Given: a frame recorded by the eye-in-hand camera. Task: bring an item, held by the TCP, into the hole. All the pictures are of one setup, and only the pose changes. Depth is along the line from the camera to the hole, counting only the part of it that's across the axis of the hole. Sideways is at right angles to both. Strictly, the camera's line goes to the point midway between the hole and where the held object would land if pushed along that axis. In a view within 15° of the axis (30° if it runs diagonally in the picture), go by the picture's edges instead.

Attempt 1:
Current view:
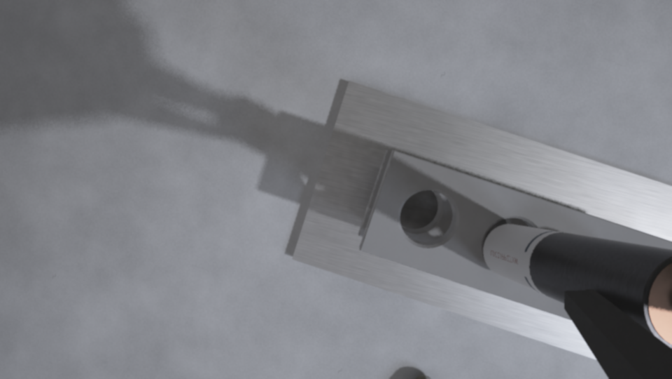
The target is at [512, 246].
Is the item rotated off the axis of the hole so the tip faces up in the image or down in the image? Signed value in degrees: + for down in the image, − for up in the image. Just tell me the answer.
9.1
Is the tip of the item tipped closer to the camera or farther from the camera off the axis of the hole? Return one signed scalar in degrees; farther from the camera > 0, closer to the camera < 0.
-3.1
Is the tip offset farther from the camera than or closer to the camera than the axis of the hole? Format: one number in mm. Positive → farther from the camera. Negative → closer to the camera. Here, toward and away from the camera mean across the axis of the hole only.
-1.6
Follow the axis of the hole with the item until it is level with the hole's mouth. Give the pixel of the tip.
[505, 249]

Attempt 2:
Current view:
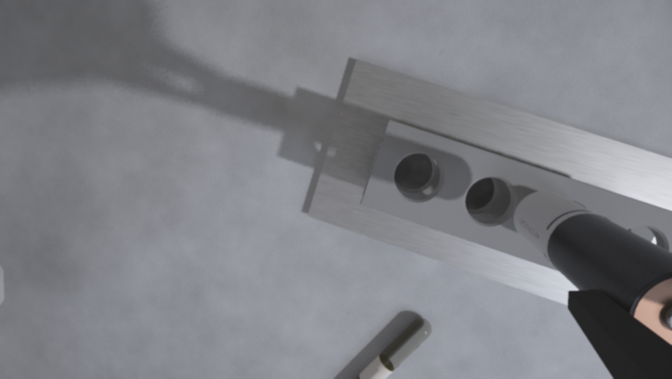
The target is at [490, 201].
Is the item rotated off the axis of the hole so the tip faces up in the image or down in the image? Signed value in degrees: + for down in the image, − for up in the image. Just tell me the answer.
-3.2
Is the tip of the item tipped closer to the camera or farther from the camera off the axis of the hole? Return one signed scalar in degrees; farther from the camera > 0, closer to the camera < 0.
-2.3
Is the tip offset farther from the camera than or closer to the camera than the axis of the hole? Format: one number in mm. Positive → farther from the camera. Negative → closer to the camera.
9.4
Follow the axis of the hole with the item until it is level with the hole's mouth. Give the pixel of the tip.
[514, 201]

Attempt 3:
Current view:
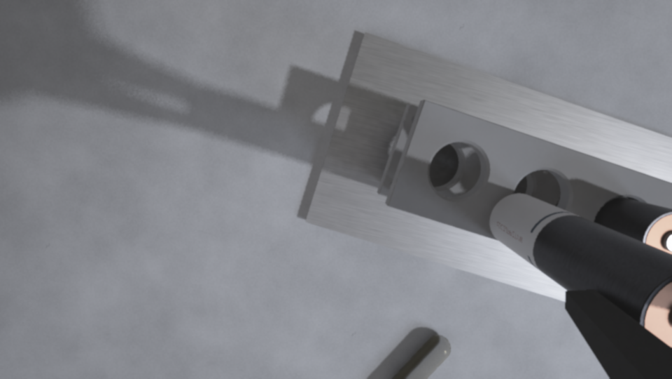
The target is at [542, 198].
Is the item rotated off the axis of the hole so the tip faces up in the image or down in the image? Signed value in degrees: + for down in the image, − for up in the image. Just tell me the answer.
-2.1
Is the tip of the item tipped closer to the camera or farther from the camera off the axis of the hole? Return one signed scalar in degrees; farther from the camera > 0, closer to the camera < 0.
-2.9
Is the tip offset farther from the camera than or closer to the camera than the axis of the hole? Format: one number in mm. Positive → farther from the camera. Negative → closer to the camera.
-7.6
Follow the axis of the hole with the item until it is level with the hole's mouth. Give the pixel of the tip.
[512, 218]

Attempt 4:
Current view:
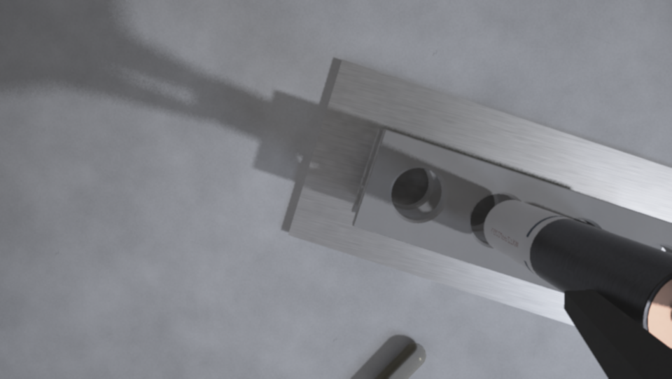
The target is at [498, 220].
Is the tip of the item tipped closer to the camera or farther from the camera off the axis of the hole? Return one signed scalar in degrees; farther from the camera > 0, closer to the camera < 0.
-5.8
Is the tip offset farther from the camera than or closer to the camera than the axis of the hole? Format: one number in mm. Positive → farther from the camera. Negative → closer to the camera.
-0.3
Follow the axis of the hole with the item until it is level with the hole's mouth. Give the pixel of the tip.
[498, 219]
